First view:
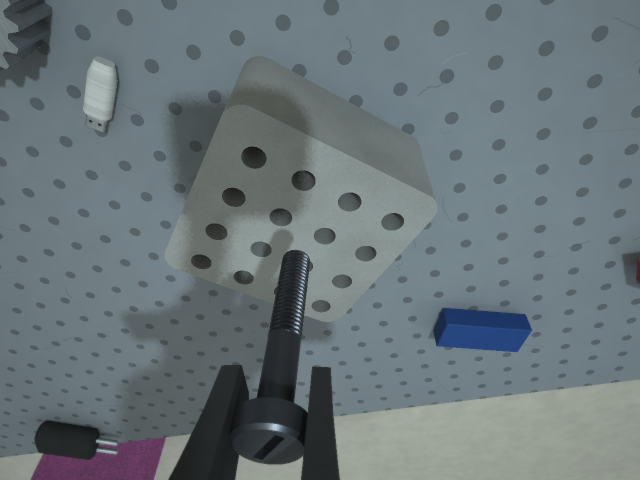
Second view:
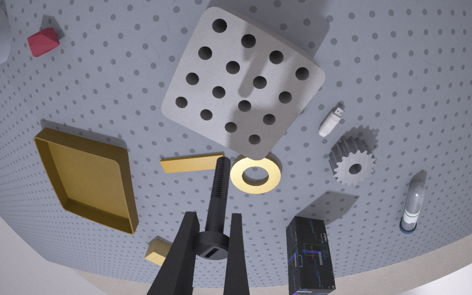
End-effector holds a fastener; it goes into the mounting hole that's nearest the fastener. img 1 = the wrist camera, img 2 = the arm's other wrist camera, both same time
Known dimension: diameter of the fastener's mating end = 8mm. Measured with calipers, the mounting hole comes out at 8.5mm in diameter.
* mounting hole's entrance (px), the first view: [303, 180]
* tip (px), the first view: [296, 259]
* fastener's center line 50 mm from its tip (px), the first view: [271, 429]
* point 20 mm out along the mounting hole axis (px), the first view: [300, 216]
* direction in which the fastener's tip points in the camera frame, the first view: [0.06, -0.62, 0.78]
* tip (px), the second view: [223, 161]
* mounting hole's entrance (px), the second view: [230, 127]
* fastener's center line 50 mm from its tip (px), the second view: [212, 245]
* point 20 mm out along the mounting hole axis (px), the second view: [227, 144]
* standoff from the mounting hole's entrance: 38.1 mm
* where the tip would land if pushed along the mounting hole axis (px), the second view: [231, 125]
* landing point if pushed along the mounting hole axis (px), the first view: [303, 183]
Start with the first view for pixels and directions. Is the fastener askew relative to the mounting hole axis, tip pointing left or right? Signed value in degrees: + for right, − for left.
2.0
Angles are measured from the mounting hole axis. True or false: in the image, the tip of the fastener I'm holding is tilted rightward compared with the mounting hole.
True
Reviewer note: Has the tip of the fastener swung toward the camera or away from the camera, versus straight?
The tip has swung 2.7° away from the camera.
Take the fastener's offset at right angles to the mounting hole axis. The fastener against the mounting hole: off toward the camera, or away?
away
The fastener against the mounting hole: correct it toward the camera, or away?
toward the camera
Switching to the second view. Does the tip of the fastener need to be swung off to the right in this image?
Yes.
